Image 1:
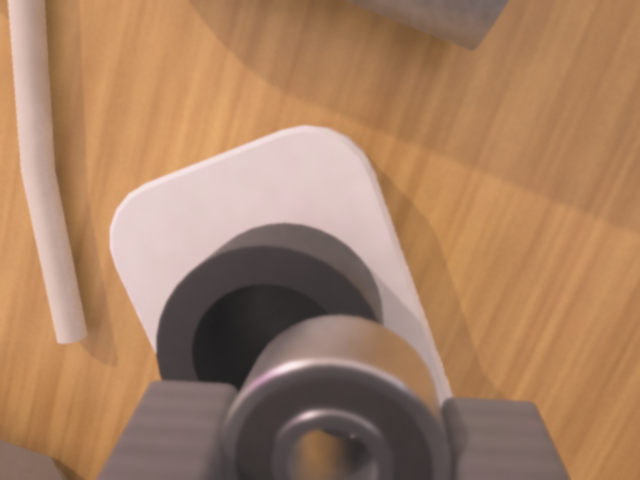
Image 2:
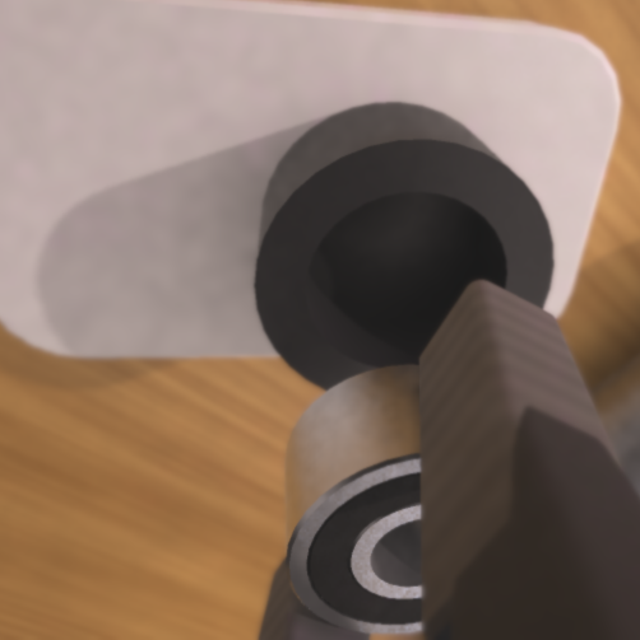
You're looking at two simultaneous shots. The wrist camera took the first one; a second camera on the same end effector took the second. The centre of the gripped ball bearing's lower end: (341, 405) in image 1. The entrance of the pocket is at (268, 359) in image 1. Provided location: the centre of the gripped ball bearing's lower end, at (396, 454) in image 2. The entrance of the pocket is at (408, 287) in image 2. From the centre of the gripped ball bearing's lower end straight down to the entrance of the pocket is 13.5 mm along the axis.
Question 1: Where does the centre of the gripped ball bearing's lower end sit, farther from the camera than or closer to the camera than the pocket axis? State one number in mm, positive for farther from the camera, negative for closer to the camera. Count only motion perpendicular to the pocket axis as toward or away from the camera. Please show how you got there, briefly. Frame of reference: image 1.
Image 1: leading end at (341, 405), pocket at (268, 359)
Image 2: leading end at (396, 454), pocket at (408, 287)
Let g be the gap along the axis, d the offset away from image 1's camera, and s the offset to the right in image 1
s ≈ 10.3 mm
In image 1 it looks 1.4 mm out along the axis: 0.48 g + 0.87 d - 0.13 s = 1.4
In image 2 it looks 14.8 mm out along the axis: 0.53 g - 0.72 d + 0.44 s = 14.8
Solving: g = 13.5 mm, d = -4.3 mm
=> -4.3
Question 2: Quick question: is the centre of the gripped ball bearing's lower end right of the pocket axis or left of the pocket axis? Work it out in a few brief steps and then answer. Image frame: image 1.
Leading end at (341, 405), pocket at (268, 359)
Gap along the axis ≈ 13.5 mm
Pushed straight in, it lands at (346, 352)
Its miss has a component of 73.7 px right
Scale that way ≈ 7.15 px/mm
Offset = 73.7 / 7.15 = 10.3 mm
=> right
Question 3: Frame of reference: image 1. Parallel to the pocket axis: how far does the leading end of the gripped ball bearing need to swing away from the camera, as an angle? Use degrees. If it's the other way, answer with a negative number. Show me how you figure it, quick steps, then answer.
If it were straight, the gripped ball bearing would be seen about 31° from end-on
It's seen about 31° from end-on
Its back end leans 31 - 31 = 0°
=> 0
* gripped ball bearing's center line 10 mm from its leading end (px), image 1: (332, 463)
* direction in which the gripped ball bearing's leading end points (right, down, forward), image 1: [0.12, -0.21, 0.97]
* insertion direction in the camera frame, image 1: [0.10, -0.22, 0.97]
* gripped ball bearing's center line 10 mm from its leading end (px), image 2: (418, 546)
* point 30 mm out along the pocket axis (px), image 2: (494, 525)
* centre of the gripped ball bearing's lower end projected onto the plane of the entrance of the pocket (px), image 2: (377, 367)
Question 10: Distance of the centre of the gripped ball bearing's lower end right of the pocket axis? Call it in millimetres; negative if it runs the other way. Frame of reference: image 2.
-5.8
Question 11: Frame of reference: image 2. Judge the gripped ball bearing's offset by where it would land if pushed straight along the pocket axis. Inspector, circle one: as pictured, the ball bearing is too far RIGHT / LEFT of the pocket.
Left
